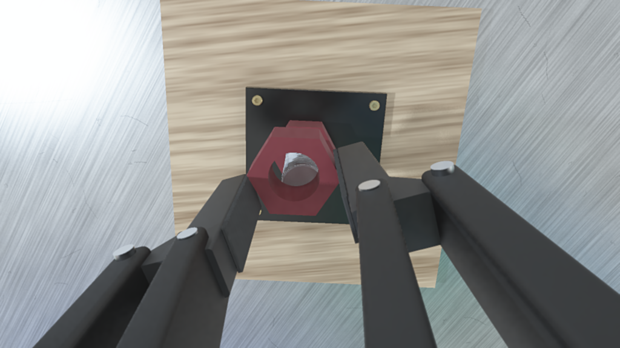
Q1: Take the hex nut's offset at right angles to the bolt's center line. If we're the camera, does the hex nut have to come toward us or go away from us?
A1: away from us
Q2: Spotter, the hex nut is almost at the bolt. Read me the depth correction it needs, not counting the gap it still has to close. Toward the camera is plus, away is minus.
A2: -8 mm
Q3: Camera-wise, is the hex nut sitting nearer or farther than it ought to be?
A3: nearer
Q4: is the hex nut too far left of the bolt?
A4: yes
